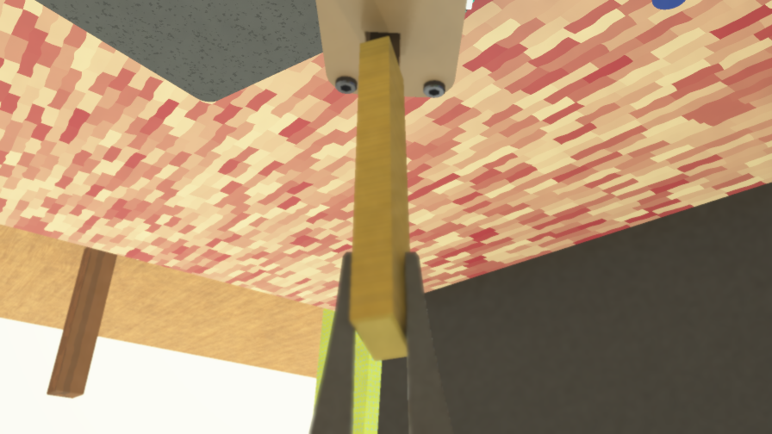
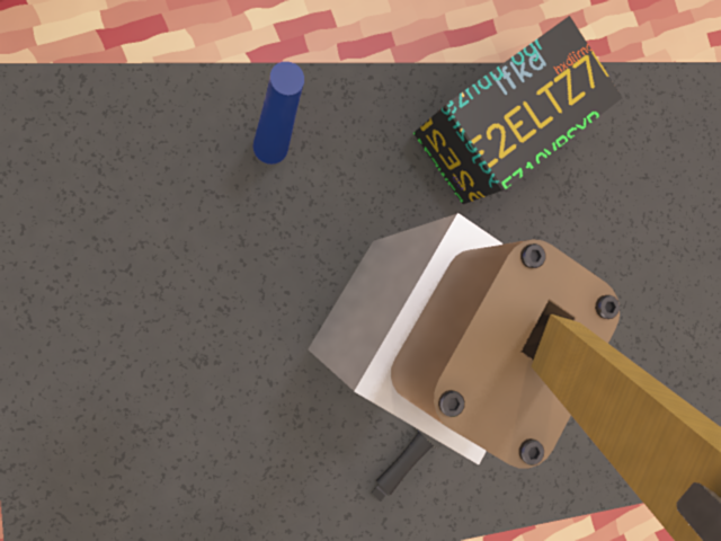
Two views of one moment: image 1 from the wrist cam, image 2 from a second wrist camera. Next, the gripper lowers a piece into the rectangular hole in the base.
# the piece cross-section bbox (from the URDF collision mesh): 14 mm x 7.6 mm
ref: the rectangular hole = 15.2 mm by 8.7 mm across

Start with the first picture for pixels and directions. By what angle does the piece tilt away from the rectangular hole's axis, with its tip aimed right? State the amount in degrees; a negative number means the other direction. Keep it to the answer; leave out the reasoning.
-3

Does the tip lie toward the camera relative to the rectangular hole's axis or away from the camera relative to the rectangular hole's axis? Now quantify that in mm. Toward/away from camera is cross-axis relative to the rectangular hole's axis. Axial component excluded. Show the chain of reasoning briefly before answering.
The first picture: tip at (382, 61), rectangular hole at (383, 51)
The second picture: tip at (554, 344), rectangular hole at (548, 334)
Let g be the gap along the axis, d the offset away from the first picture's camera, and s the offset to the right in the first picture
s ≈ 0.0 mm
In the first picture it looks 2.3 mm out along the axis: 0.79 g + 0.61 d = 2.3
In the second picture it looks 2.1 mm across the axis (down is positive): -0.9 d - 0.43 s = 2.1
Solving: g = 4.7 mm, d = -2.3 mm
=> toward, 2.3 mm

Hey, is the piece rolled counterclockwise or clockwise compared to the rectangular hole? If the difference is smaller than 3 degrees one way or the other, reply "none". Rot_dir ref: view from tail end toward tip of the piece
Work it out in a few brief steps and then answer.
Across its tip, its midline runs from (370, 64) to (394, 58)
Matched to the rectangular hole, that would run from (369, 61) to (395, 61)
So it's rolled about 17° counterclockwise
=> counterclockwise

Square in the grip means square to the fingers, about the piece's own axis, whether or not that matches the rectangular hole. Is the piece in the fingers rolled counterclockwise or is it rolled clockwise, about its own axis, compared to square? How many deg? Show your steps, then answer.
Across its tip, its midline runs from (370, 64) to (394, 58)
Square in the fingers, that would run from (369, 61) to (395, 61)
So it's rolled about 17° counterclockwise
=> counterclockwise, 17 degrees

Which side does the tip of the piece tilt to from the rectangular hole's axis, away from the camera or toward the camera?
away

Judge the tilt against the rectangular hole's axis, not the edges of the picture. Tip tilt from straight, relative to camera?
18° away from the camera.
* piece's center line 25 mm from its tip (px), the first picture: (382, 124)
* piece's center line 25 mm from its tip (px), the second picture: (597, 385)
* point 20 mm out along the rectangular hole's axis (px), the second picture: (599, 342)
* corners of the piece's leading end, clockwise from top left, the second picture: (551, 316), (576, 323), (557, 371), (533, 364)
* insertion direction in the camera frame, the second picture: [-0.22, 0.03, 0.98]
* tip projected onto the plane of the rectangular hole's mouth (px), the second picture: (544, 342)
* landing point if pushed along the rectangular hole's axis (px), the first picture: (383, 46)

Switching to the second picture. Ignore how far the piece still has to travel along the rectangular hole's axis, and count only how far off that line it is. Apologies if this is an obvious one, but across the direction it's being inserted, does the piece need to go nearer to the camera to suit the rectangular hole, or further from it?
further

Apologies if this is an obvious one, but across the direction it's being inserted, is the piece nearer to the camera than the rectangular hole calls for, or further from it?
nearer

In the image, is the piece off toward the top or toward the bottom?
Bottom

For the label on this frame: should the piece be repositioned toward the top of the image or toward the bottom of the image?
Top
